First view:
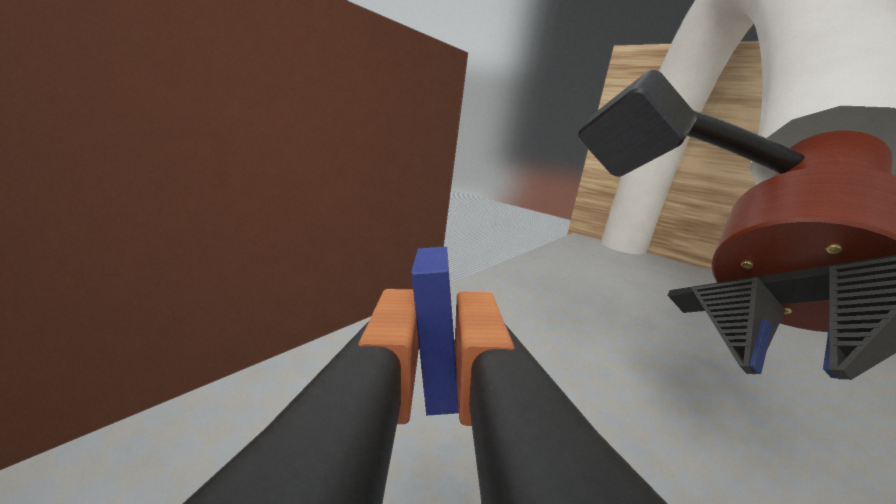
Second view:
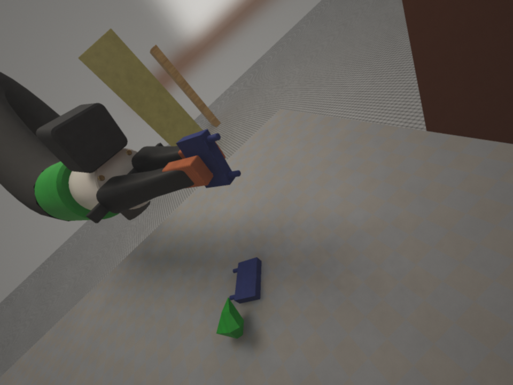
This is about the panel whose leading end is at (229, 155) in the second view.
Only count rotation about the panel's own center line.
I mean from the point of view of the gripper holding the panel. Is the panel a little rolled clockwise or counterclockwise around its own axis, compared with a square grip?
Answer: counterclockwise
